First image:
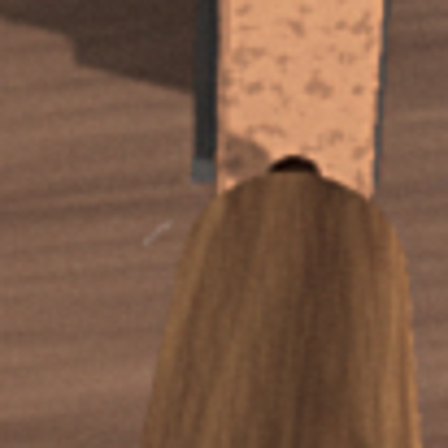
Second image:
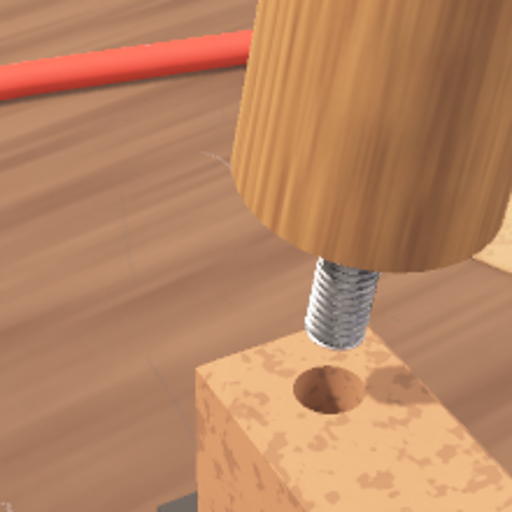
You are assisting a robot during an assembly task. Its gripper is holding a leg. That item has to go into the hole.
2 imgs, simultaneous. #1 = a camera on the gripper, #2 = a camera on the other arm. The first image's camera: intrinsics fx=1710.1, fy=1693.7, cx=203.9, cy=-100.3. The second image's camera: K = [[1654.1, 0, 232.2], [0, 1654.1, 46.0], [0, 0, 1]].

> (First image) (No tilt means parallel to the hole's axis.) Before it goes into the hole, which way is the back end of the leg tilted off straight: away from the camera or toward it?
The back end is tilted 8° toward the camera.

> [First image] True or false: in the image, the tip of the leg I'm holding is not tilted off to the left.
True

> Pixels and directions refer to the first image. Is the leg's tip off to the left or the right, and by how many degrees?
The right, 3°

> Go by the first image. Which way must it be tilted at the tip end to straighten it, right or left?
left
